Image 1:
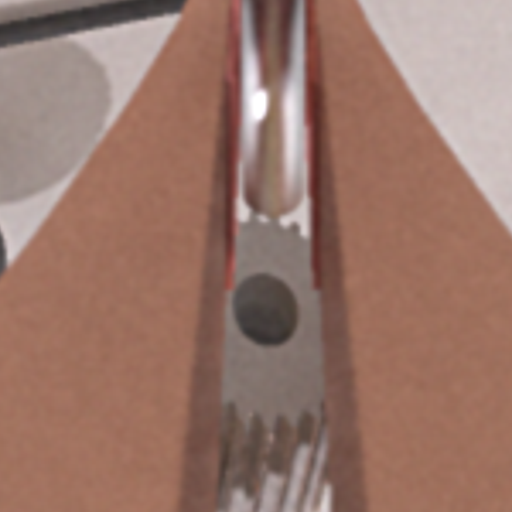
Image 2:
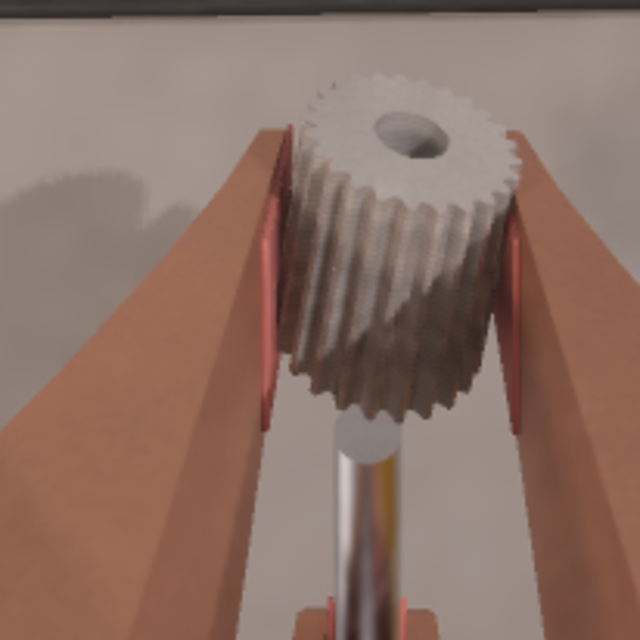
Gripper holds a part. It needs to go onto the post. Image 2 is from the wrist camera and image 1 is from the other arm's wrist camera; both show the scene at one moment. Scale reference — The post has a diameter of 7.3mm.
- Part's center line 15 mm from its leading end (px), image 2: (402, 181)
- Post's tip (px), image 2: (368, 430)
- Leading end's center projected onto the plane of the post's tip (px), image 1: (265, 204)
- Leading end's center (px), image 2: (375, 320)
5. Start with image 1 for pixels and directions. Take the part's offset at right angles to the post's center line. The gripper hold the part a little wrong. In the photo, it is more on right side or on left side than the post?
Left side
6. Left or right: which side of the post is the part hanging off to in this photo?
left
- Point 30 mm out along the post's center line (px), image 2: (367, 157)
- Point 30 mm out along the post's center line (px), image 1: (273, 399)
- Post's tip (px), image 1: (273, 186)
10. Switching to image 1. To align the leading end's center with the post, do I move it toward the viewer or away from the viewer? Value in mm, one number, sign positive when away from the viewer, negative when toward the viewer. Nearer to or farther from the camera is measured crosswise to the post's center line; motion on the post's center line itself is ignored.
2.1
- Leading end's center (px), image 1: (265, 308)
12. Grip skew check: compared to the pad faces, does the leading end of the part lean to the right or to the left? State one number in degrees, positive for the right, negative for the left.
11
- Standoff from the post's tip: 14.1 mm
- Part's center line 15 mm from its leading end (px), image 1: (242, 411)
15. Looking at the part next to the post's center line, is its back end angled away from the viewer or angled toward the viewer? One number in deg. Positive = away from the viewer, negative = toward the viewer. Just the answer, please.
0
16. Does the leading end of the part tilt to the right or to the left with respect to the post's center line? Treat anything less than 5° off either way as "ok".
Right
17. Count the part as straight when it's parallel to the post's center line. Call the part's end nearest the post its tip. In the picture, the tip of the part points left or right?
right
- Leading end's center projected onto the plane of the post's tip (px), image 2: (375, 449)
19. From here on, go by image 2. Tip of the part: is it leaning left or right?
Left.
